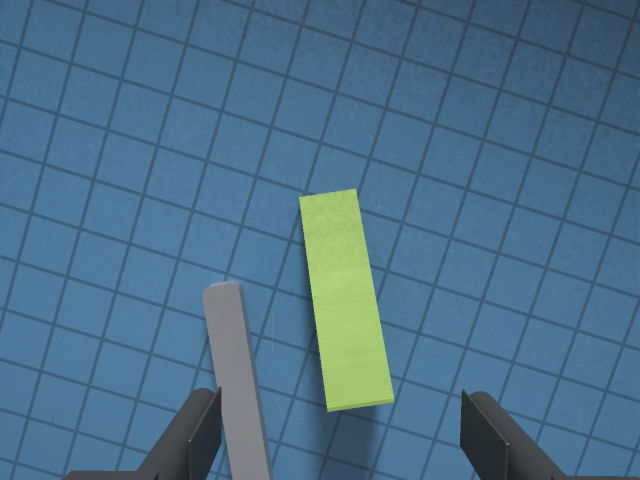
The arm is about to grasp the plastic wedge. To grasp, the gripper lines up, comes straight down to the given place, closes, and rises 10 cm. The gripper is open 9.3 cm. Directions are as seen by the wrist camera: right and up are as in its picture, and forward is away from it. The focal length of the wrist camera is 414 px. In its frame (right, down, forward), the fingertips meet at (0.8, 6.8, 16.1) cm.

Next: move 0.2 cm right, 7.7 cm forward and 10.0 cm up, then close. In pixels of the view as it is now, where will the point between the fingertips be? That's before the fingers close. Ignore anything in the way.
(337, 184)

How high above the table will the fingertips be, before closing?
0.5 cm

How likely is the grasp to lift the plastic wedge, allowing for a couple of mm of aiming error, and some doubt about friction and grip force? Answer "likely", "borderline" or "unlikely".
borderline

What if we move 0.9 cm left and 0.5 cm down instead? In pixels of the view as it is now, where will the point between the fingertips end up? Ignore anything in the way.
(317, 429)

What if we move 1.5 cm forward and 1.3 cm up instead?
(339, 371)

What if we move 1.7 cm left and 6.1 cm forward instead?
(304, 367)

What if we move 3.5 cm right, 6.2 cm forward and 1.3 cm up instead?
(400, 342)
